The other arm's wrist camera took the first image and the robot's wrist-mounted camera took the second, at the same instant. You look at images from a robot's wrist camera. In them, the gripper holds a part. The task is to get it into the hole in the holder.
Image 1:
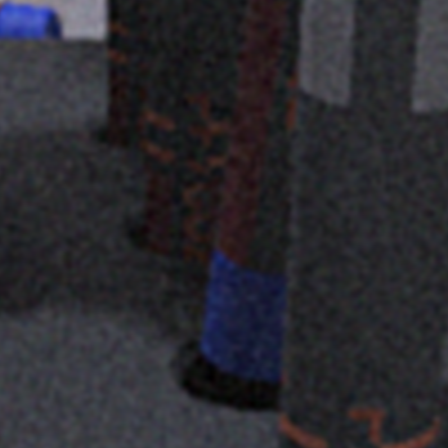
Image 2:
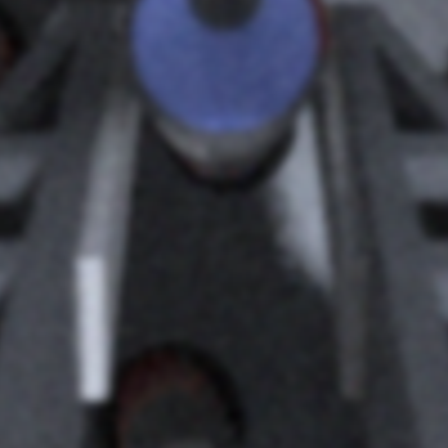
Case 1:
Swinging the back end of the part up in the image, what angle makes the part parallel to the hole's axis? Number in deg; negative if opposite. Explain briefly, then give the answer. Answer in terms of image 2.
Leading end at (224, 128)
50 mm back along its center line: (224, 106)
If it were straight, that would be at (260, 123)
The difference has a component of 17.4 px up in the image
At about 8.44 px/mm, that's 17.4 / 8.44 = 2.1 mm
Its back end leans asin(2.1 / 50) = 2° that way, so its leading end points down in the image
Final answer: -2
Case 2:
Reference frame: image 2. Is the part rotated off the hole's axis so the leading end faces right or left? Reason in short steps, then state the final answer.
Leading end at (224, 128)
50 mm back along its center line: (224, 106)
If it were straight, that would be at (260, 123)
The difference has a component of 36.2 px left
At about 8.01 px/mm, that's 36.2 / 8.01 = 4.5 mm
Its back end leans asin(4.5 / 50) = 5° that way, so its leading end points right
Final answer: Right
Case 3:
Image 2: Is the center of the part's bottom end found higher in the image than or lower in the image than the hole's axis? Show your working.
Leading end at (224, 128), hole at (229, 118)
Gap along the axis ≈ 0.8 mm
Pushed straight in, it lands at (223, 128)
Its miss has a component of 10.0 px down in the image
Scale that way ≈ 6.51 px/mm
Offset = 10.0 / 6.51 = 1.5 mm
Final answer: Lower
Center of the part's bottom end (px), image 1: (261, 357)
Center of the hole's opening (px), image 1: (258, 369)
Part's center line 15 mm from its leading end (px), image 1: (278, 248)
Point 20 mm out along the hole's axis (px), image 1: (265, 219)
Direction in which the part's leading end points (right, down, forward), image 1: [-0.14, 0.84, 0.52]
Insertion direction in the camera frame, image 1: [-0.04, 0.85, 0.52]
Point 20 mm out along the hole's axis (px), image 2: (242, 115)
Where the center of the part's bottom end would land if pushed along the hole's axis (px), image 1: (260, 362)
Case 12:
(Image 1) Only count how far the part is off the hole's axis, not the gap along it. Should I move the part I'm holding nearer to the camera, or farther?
I should move it nearer.
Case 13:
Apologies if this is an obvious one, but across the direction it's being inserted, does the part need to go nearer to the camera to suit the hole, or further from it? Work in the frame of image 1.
nearer
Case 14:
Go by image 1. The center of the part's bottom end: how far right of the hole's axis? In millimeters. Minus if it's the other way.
0.2
